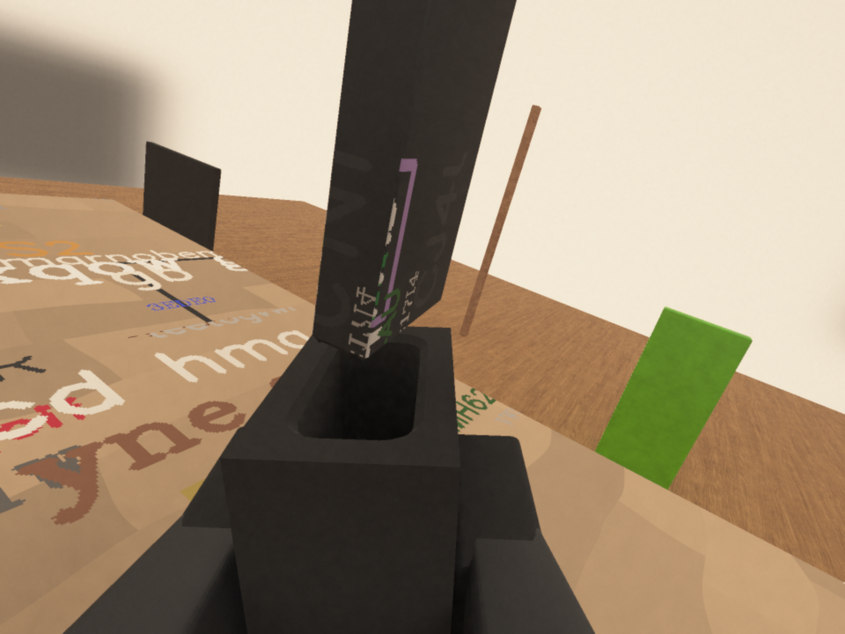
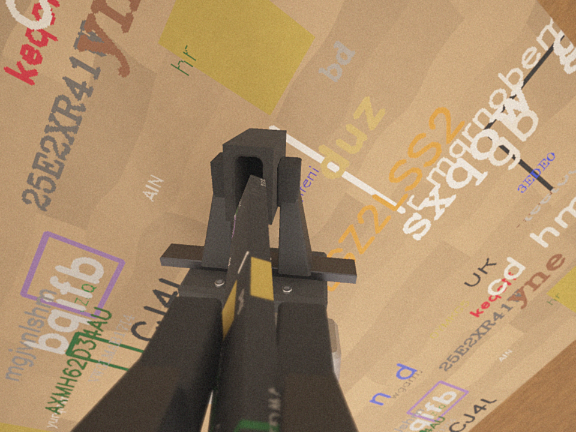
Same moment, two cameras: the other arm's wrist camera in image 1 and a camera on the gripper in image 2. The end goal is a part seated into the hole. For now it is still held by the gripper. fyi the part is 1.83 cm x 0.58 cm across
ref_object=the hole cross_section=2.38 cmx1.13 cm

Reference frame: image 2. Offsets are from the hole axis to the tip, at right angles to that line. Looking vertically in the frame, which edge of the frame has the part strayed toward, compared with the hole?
The bottom edge
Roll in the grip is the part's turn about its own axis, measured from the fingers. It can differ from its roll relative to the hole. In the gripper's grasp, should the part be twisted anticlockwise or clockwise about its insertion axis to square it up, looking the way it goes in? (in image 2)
Anticlockwise
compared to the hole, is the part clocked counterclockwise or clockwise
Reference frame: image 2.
clockwise
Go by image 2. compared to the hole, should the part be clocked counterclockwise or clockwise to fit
counterclockwise
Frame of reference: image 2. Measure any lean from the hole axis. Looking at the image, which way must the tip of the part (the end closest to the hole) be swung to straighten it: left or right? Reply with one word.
right
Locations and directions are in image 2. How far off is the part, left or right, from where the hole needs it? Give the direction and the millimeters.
2.0 mm right
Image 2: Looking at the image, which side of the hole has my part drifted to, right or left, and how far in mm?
Right, 2.0 mm
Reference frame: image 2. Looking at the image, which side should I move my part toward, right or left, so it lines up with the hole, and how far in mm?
Left, 2.0 mm
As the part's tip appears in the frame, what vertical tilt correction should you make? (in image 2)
Tip tilted down
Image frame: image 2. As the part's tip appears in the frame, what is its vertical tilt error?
Tip tilted up
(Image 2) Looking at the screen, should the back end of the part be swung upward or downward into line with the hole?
upward
